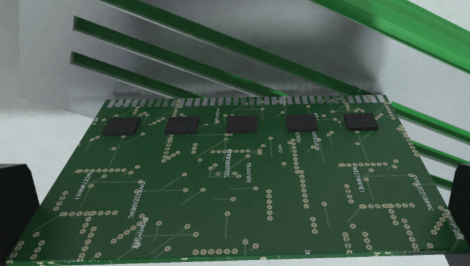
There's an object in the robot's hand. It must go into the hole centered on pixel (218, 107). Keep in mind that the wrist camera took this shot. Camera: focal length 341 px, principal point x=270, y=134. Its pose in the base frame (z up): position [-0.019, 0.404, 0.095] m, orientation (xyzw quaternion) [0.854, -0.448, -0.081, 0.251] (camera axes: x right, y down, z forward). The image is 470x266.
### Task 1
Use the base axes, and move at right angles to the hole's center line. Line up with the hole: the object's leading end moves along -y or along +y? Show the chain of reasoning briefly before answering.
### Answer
Move right ≈ -7.5 mm, along [0.46, -0.89, 0.04]
Move farther from the camera ≈ 4.8 mm, along [-0.88, -0.46, -0.15]
y: -7.5 × -0.89 + 4.8 × -0.46 = 4.5 mm
=> +y
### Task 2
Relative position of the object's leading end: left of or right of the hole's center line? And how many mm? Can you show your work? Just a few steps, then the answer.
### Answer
Leading end at x=247, y=99, hole at x=218, y=107
Gap along the axis ≈ 1.3 mm
Pushed straight in, it lands at x=247, y=96
Its miss has a component of 27.6 px right
Scale that way ≈ 3.69 px/mm
Offset = 27.6 / 3.69 = 7.5 mm
=> right, 7.5 mm
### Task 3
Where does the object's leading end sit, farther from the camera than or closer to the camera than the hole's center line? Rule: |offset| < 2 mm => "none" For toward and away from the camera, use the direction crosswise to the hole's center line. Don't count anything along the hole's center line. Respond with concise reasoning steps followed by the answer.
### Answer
Leading end at x=247, y=99, hole at x=218, y=107
Gap along the axis ≈ 1.3 mm
Pushed straight in, it lands at x=247, y=96
Its miss has a component of 14.8 px closer to the camera
Scale that way ≈ 3.08 px/mm
Offset = 14.8 / 3.08 = 4.8 mm
=> closer
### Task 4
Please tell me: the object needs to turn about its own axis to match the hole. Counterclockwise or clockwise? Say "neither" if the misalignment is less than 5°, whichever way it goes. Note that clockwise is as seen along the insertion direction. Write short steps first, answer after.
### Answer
Across its leading end, its midline runs from x=113, y=101 to x=379, y=96
Matched to the hole, that would run from x=108, y=50 to x=359, y=137
So it's rolled about 24° counterclockwise
=> clockwise
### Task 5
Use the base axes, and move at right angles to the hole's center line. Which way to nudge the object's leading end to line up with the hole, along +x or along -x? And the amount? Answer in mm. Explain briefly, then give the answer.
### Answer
Move right ≈ -7.5 mm, along [0.46, -0.89, 0.04]
Move farther from the camera ≈ 4.8 mm, along [-0.88, -0.46, -0.15]
x: -7.5 × 0.46 + 4.8 × -0.88 = -7.7 mm
=> -x, 7.7 mm
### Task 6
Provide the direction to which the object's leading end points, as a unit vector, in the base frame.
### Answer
[0.15, 0.04, -0.99]
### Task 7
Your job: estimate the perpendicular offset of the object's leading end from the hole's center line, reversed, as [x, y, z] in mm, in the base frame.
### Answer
[-7.6, 4.5, -1.0]
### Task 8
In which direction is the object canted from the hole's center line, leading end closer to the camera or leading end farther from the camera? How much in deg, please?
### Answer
0°
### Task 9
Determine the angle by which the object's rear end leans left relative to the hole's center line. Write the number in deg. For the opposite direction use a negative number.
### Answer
0
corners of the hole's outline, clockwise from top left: x=72, y=52, x=339, y=143, x=334, y=151, x=71, y=64
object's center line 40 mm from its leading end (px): x=242, y=223
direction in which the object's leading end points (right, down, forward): [-0.03, -0.63, 0.78]
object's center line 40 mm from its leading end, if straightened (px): x=241, y=221
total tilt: 1°
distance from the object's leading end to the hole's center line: 8.9 mm
